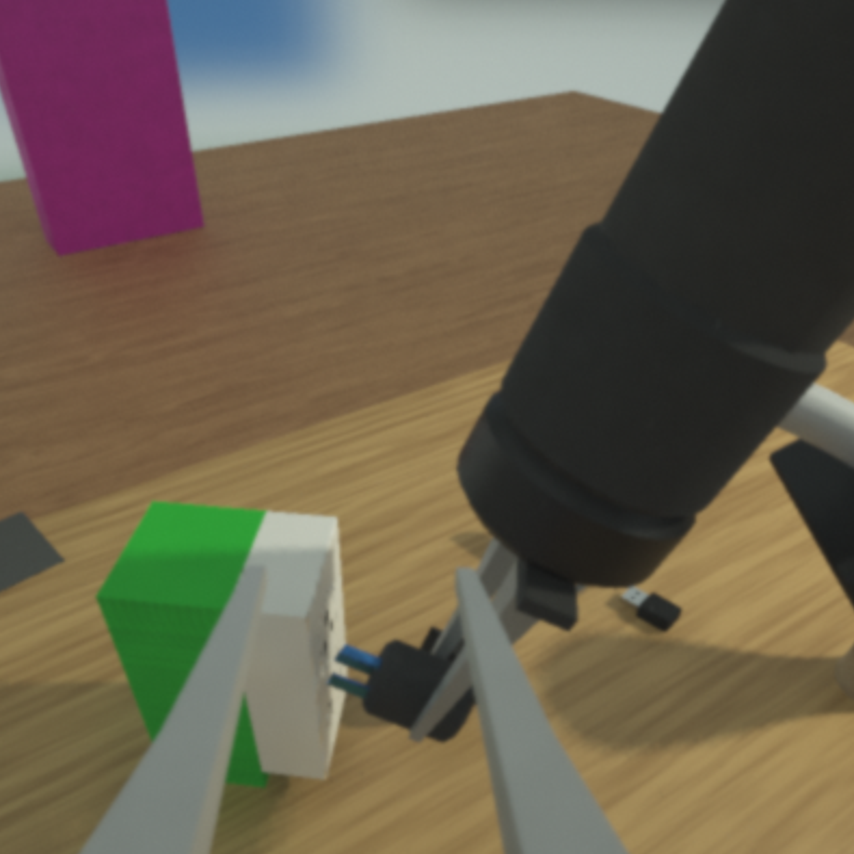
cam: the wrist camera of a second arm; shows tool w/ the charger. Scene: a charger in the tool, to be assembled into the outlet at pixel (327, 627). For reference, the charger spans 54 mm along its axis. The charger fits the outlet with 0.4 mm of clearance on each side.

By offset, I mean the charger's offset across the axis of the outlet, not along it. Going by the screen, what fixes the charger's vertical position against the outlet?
Bring it higher
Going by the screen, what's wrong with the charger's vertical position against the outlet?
It's low
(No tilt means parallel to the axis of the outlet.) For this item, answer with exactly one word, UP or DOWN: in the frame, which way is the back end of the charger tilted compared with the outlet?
DOWN
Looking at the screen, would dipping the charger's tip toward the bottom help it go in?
Yes
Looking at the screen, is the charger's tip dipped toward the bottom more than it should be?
No
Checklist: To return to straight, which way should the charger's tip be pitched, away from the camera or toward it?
The tip should be pitched 15° away from the camera.
